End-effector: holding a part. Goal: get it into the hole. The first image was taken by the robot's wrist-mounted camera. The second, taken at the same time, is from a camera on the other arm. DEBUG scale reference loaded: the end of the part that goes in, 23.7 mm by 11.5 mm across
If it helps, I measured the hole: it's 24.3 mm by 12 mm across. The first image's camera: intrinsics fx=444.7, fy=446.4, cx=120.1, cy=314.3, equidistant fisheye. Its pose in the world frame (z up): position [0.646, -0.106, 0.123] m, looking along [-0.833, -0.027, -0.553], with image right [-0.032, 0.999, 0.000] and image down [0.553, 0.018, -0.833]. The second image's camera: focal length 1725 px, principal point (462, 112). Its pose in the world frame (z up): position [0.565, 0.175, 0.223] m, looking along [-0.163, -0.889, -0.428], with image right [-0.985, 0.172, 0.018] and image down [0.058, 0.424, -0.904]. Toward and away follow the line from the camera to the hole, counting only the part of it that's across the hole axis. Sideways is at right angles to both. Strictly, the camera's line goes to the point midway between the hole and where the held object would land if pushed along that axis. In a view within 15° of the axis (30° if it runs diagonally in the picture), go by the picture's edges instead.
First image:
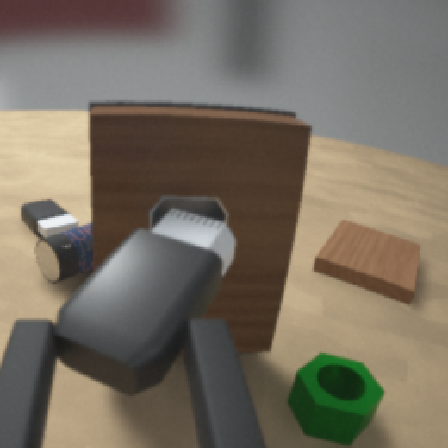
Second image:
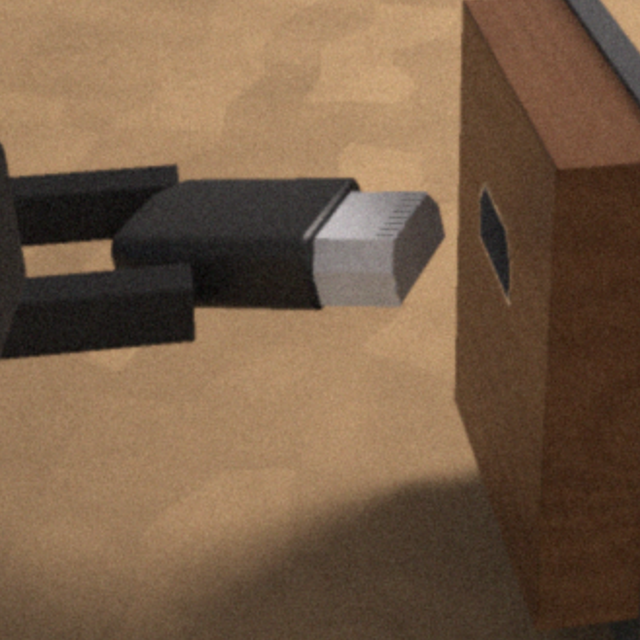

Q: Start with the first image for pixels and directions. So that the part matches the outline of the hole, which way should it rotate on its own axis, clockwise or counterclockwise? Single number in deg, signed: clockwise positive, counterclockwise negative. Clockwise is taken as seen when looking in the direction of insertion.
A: 0
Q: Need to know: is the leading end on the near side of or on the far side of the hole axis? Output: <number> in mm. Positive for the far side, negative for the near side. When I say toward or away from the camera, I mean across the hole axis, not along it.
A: 0
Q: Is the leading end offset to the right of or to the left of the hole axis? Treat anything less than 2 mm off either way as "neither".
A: neither
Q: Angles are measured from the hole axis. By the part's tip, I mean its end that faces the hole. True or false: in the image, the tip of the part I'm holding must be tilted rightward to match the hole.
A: False
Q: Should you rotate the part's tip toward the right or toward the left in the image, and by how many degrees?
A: Toward the left, 33°
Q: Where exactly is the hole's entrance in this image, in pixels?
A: (189, 216)
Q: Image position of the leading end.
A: (197, 231)
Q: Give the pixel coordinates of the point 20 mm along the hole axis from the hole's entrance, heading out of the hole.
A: (198, 241)
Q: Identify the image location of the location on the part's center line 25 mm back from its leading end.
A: (160, 280)
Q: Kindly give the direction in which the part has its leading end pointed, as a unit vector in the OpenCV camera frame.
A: [0.51, -0.63, 0.59]
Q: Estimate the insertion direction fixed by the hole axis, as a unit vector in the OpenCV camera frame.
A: [0.00, -0.55, 0.83]
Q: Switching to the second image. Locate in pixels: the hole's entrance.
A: (494, 237)
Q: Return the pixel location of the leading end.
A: (417, 243)
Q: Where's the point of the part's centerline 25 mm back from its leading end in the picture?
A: (291, 242)
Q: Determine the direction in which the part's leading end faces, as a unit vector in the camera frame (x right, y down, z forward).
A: [0.93, -0.02, -0.37]
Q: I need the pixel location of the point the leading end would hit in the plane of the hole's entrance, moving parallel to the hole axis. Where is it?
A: (495, 236)
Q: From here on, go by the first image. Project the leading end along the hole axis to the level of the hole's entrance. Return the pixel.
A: (191, 214)
